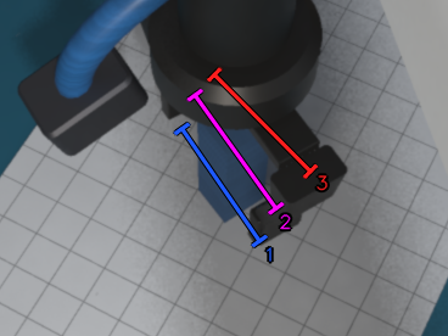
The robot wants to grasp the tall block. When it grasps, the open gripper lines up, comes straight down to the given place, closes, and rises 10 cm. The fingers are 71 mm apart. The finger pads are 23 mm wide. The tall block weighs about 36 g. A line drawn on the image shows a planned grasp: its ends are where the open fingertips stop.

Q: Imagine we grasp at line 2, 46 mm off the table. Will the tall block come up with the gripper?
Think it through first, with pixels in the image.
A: Open fingertips: (195, 95) and (276, 208)
Way in: clear.
The fingers overlap it by 25 mm from their tips.
Width at the pads: 23 mm
Once gripped, the pads press on it head-on.
Weight: about 36 g
Center of mass: (232, 160), 2 mm horizontally from the middle of where it's gripped
The pads can hold that.
Answer: Yes.
